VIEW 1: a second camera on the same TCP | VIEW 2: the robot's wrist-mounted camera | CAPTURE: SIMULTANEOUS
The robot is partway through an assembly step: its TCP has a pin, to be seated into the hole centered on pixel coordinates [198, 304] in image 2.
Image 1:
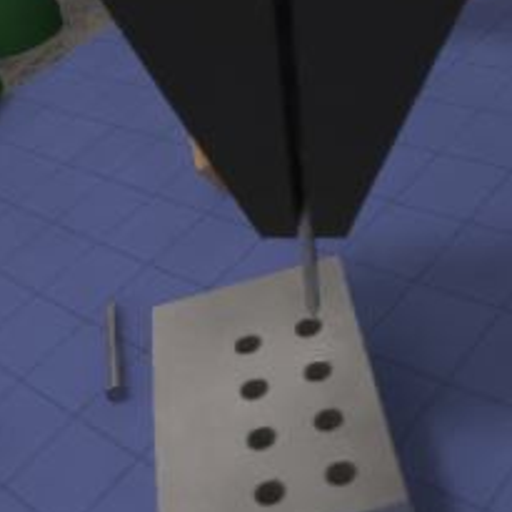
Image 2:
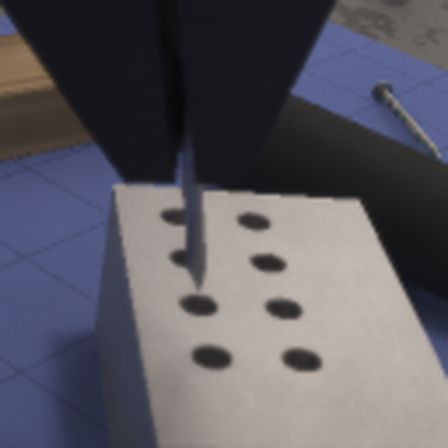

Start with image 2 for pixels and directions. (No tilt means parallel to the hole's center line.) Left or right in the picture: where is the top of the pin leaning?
Left
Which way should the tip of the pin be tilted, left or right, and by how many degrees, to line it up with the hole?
Left, 11 degrees
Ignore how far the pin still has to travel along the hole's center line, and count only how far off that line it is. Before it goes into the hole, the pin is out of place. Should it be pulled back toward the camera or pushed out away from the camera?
Pushed out
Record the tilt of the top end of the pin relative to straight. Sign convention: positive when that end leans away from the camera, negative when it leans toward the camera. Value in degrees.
-6°
